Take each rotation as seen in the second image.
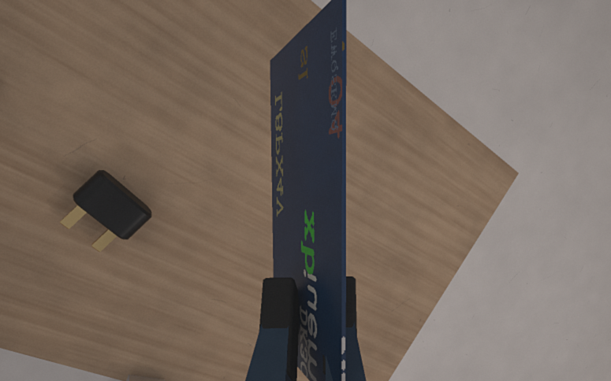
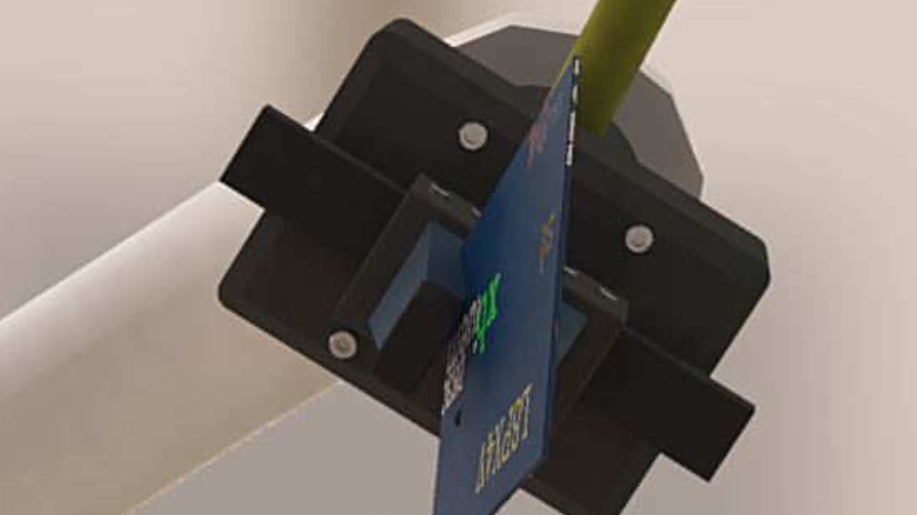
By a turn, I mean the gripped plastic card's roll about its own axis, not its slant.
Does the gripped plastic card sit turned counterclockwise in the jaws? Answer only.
yes
